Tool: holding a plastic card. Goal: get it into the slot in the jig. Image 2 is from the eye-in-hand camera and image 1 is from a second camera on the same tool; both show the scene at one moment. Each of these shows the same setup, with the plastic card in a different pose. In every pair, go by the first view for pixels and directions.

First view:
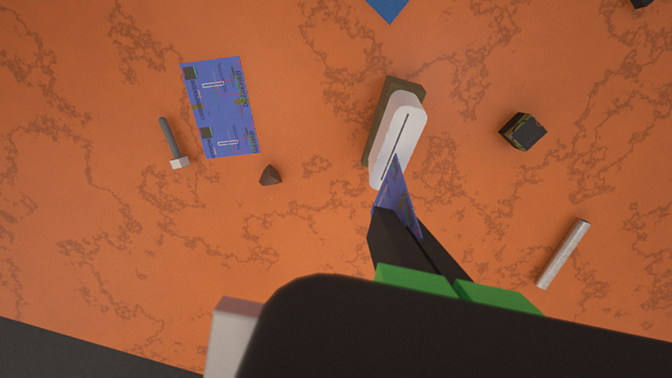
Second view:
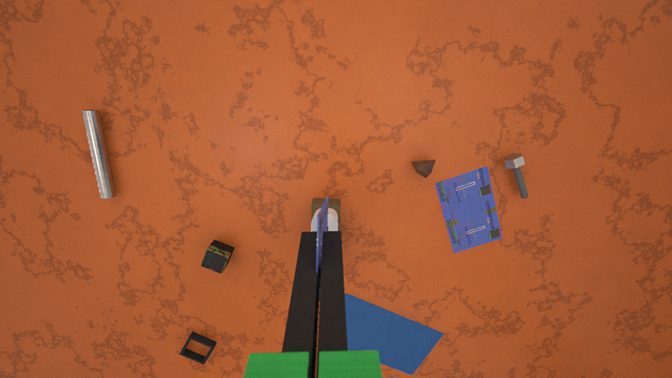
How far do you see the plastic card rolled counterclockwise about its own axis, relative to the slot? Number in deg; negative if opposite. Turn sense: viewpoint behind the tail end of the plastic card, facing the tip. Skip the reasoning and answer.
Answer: -1
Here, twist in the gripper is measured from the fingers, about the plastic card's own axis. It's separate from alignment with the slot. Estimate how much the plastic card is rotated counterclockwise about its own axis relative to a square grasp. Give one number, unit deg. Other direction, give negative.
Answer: -3
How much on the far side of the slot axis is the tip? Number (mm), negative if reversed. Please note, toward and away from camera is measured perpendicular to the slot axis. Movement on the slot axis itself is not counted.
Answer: +23.7
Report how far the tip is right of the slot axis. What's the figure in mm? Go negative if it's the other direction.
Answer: -11.7
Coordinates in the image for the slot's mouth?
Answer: (393, 149)
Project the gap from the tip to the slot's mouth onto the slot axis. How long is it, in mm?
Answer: 6.4 mm

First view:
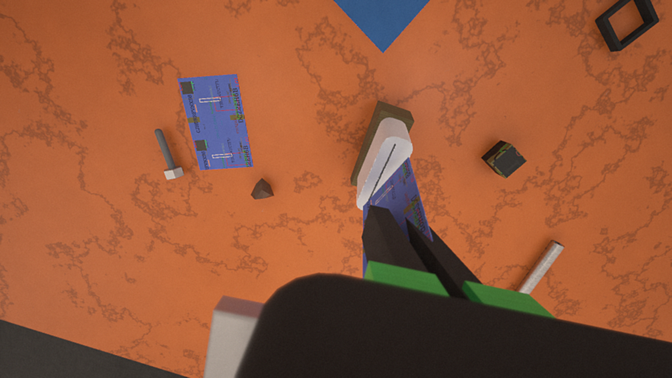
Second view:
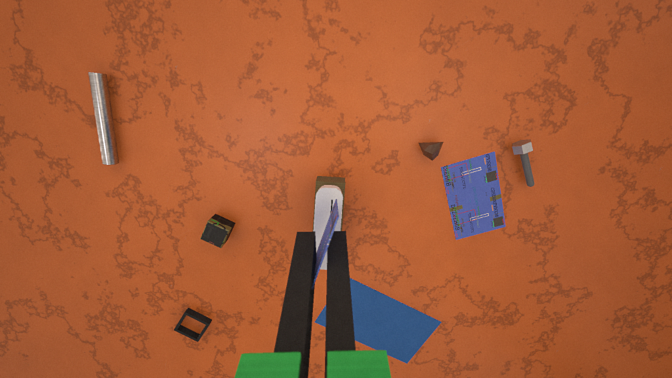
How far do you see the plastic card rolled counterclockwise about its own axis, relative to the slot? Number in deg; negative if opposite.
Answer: -16
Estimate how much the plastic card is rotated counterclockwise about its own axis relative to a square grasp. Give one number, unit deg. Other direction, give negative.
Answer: -21
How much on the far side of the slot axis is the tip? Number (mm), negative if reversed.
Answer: +4.3
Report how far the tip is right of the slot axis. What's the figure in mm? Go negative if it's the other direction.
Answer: +2.2
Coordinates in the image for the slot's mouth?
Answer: (380, 175)
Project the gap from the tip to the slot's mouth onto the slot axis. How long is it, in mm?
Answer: 5.1 mm
